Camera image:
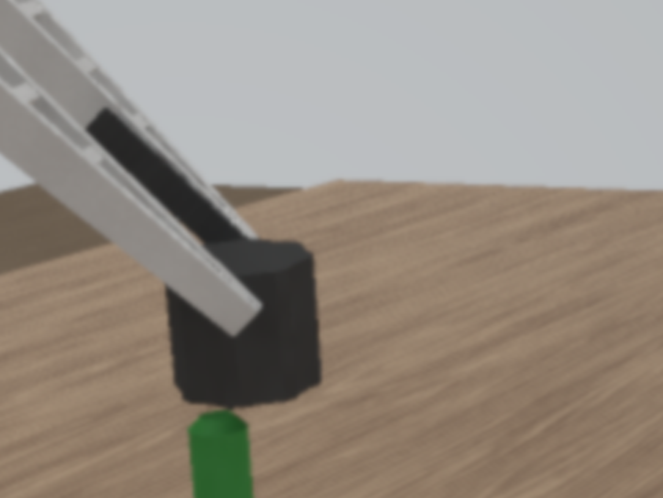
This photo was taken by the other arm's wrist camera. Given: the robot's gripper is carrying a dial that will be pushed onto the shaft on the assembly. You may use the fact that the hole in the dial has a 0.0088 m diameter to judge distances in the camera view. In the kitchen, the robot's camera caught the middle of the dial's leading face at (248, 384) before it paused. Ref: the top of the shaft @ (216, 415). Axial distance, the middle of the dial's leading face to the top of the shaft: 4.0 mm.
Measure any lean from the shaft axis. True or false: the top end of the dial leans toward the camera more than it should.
True

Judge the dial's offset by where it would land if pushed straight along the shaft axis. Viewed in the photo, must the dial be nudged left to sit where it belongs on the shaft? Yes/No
Yes

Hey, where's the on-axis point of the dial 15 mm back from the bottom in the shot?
(239, 278)

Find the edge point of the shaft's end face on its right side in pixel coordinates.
(234, 413)

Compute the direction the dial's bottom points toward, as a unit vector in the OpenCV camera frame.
[0.09, 0.94, 0.34]

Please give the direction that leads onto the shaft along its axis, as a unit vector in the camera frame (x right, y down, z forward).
[0.08, 0.96, 0.28]

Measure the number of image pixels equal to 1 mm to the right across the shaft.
7.3

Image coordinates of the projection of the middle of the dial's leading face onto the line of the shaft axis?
(214, 386)

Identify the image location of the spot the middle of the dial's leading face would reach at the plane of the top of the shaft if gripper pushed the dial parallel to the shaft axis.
(250, 413)
